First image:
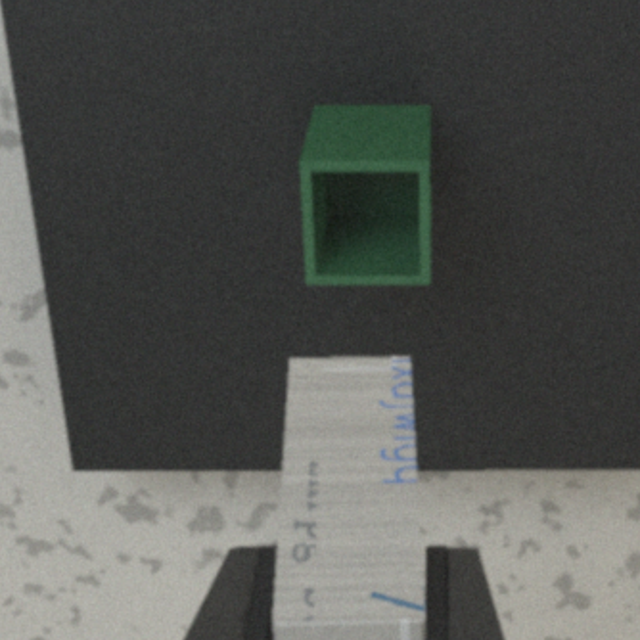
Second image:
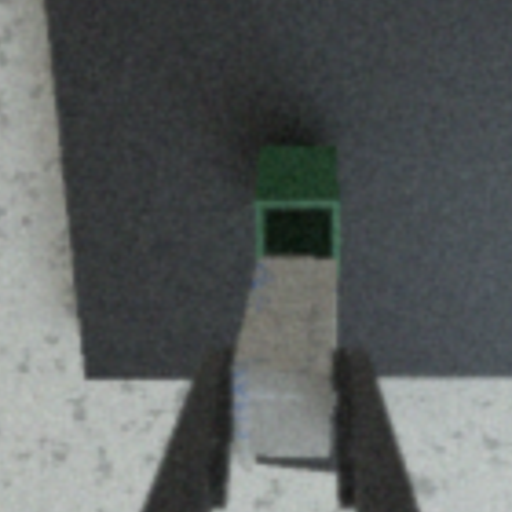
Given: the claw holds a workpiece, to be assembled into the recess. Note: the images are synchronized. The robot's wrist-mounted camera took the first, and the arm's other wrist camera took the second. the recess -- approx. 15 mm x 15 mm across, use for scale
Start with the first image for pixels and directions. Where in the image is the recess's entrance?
(366, 224)
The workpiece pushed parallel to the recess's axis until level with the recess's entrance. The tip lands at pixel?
(365, 285)
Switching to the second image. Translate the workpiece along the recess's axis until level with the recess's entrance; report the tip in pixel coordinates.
(299, 200)
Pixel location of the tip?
(297, 294)
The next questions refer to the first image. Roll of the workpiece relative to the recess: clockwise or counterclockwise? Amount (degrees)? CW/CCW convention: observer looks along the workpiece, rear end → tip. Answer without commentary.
0°
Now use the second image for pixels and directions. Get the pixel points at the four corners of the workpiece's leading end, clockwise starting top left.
(258, 257), (337, 258), (336, 331), (259, 329)
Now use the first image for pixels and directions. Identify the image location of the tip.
(352, 406)
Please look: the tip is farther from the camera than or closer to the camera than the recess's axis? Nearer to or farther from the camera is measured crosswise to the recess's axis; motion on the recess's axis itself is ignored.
farther
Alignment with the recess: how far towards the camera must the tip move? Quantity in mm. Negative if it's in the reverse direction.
9.0
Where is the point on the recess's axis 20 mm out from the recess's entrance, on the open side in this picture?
(360, 275)
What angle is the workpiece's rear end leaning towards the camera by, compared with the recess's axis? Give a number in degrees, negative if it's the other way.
-7
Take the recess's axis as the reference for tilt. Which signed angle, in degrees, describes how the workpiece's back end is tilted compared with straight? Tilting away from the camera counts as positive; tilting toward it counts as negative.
+7°
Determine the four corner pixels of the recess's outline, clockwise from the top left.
(310, 171), (419, 171), (420, 275), (315, 275)
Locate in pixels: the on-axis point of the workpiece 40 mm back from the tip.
(351, 628)
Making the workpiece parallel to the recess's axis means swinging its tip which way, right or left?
right
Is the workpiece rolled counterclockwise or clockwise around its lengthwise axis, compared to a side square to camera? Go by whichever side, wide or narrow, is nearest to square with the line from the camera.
counterclockwise
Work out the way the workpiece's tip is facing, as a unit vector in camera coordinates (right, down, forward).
[-0.05, -0.64, 0.77]
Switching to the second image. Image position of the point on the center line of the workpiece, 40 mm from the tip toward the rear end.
(284, 393)
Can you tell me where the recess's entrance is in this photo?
(297, 238)
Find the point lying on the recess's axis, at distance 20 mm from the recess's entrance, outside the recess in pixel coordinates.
(297, 284)
